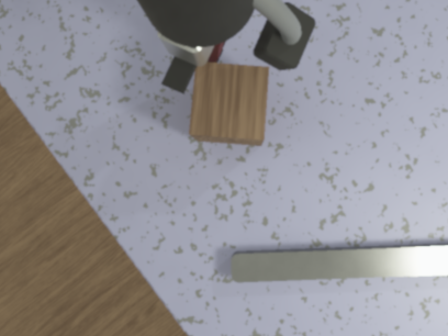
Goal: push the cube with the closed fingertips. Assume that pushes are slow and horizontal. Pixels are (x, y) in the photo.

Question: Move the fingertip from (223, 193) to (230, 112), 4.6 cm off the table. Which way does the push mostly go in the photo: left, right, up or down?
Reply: up

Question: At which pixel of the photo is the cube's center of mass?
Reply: (231, 106)

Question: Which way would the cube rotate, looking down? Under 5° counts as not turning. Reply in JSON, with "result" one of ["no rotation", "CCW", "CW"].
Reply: {"result": "no rotation"}
